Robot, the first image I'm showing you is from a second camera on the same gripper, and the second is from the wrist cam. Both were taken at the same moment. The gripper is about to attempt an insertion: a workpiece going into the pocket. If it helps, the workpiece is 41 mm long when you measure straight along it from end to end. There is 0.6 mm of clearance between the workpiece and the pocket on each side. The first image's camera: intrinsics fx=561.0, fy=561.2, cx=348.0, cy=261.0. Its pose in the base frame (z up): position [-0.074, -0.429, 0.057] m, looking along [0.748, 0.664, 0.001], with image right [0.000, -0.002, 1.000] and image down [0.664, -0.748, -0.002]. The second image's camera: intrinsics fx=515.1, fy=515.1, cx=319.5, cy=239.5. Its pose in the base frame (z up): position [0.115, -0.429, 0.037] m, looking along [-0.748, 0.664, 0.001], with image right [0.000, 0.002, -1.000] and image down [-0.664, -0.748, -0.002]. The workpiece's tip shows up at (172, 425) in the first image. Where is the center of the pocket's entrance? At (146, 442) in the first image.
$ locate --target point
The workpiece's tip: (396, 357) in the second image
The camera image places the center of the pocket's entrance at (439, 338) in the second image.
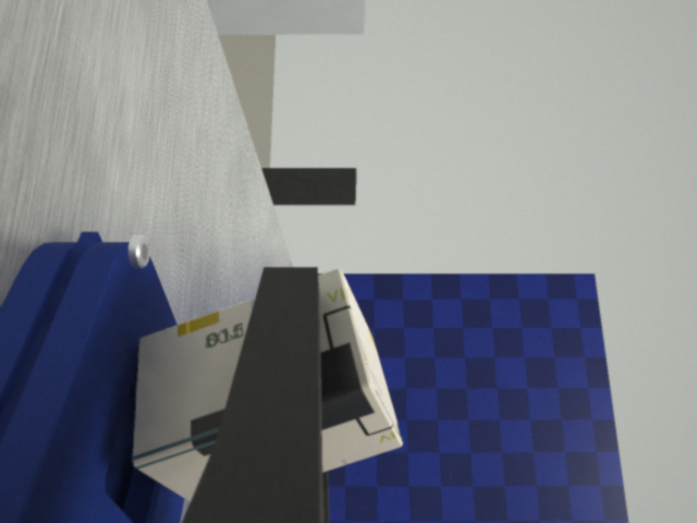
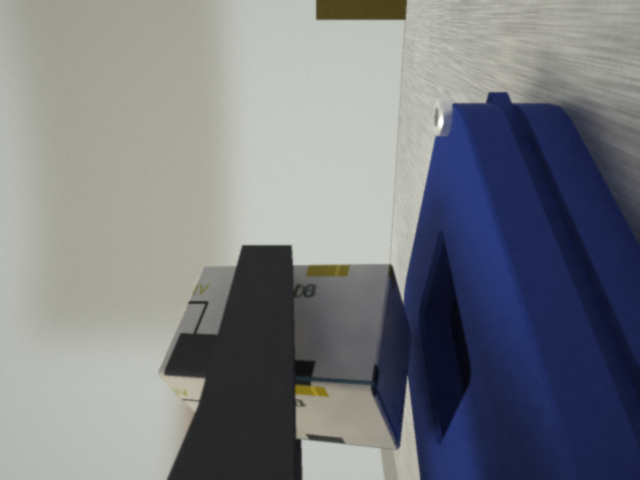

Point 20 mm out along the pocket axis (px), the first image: (245, 442)
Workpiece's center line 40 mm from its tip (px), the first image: (369, 358)
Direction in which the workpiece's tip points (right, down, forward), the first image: [-0.94, 0.33, 0.07]
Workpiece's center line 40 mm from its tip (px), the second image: (211, 348)
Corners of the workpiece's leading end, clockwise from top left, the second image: (391, 260), (412, 334), (400, 452), (372, 390)
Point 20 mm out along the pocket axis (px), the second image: (326, 338)
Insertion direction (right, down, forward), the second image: [1.00, 0.00, 0.00]
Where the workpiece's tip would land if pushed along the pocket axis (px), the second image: (432, 357)
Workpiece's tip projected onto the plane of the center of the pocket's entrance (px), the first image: (136, 425)

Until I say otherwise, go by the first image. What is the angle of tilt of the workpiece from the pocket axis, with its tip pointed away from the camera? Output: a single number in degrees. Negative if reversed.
9.9

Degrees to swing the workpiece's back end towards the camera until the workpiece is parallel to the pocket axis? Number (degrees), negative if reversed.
-9.9

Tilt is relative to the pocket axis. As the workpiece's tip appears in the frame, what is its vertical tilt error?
Tip tilted down

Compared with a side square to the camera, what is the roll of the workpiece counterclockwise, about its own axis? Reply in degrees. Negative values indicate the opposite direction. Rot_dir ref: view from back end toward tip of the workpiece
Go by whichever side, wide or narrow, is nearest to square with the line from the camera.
-32.3

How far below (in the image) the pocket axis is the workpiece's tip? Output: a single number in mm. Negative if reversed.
-3

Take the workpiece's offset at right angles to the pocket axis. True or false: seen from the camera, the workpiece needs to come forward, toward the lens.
False

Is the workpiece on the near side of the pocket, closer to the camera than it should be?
Yes

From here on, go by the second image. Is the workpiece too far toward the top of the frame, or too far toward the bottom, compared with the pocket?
Too far toward the bottom

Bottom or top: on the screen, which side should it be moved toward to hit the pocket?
top
